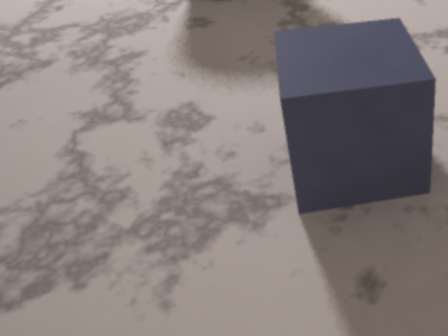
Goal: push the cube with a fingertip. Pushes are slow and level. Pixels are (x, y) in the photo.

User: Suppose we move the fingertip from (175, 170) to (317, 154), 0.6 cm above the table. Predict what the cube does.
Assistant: It slides along with almost no turn.
